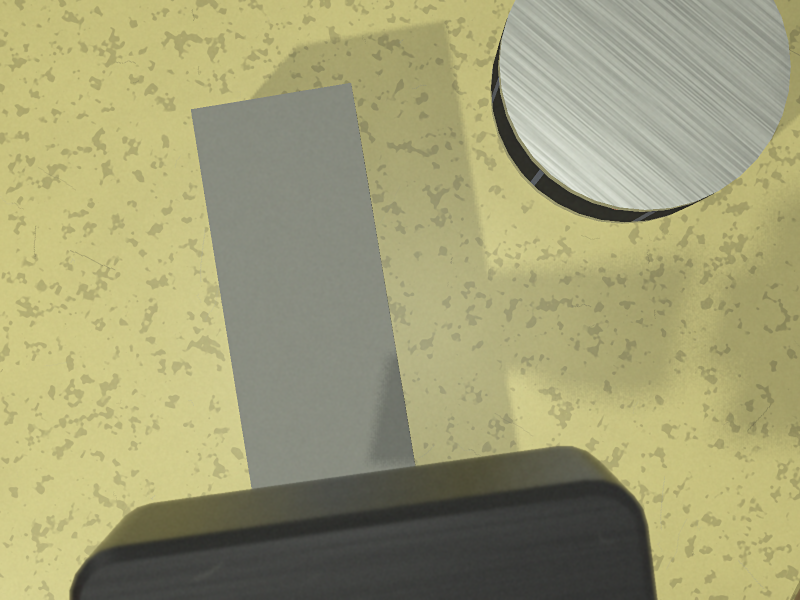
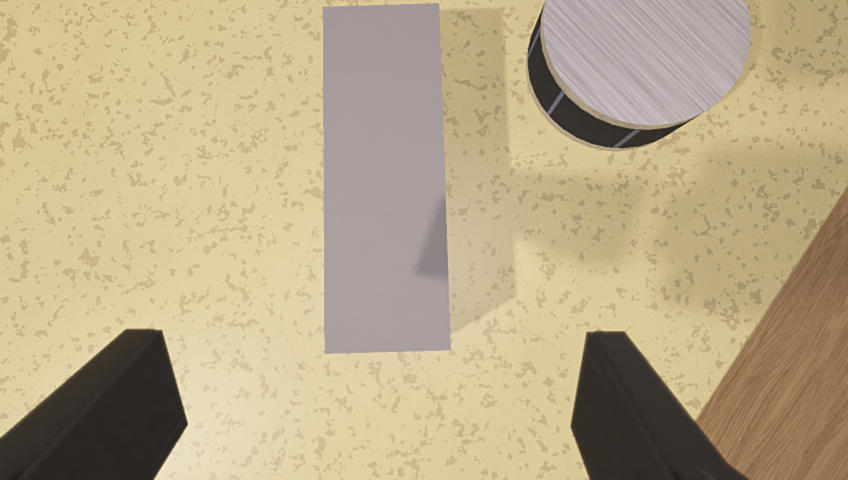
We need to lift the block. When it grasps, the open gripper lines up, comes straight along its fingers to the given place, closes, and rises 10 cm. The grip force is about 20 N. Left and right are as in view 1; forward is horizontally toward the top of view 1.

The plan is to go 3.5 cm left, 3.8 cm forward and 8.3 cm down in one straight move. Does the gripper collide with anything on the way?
Yes.
